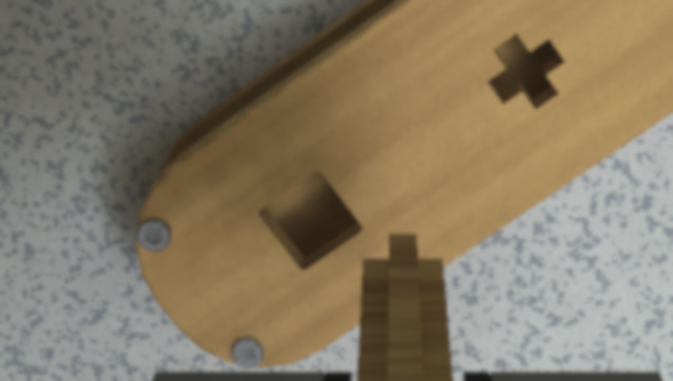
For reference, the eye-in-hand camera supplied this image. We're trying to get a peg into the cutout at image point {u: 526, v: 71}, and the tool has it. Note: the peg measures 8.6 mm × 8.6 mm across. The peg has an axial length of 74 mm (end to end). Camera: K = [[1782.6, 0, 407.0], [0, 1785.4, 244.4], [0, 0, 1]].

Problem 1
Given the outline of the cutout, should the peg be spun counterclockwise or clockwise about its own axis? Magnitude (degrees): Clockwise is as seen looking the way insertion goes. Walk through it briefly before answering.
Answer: Across its tip, its midline runs from (363, 271) to (442, 271)
Matched to the cutout, that would run from (370, 293) to (435, 249)
So it's rolled about 36° clockwise
So: 36° counterclockwise
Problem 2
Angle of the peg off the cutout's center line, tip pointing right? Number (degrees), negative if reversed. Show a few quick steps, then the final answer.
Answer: Tip at (402, 271)
30 mm back along its center line: (404, 376)
If it were straight, that would be at (402, 375)
The difference has a component of 2.3 px right
At about 10.91 px/mm, that's 2.3 / 10.91 = 0.2 mm
Its back end leans asin(0.2 / 30) = 0° that way
So: 0
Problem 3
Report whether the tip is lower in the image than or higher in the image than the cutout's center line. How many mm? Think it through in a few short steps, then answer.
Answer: Tip at (402, 271), cutout at (526, 71)
Gap along the axis ≈ 29.5 mm
Pushed straight in, it lands at (403, 195)
Its miss has a component of 123.3 px down in the image
Scale that way ≈ 7.97 px/mm
Offset = 123.3 / 7.97 = 15.5 mm
So: 15.5 mm lower
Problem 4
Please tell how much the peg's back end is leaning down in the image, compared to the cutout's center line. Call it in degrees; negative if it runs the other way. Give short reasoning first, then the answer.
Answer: Tip at (402, 271)
30 mm back along its center line: (404, 376)
If it were straight, that would be at (402, 375)
The difference has a component of 1.1 px down in the image
At about 10.16 px/mm, that's 1.1 / 10.16 = 0.1 mm
Its back end leans asin(0.1 / 30) = 0° that way
So: 0
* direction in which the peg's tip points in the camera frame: [-0.01, -0.31, 0.95]
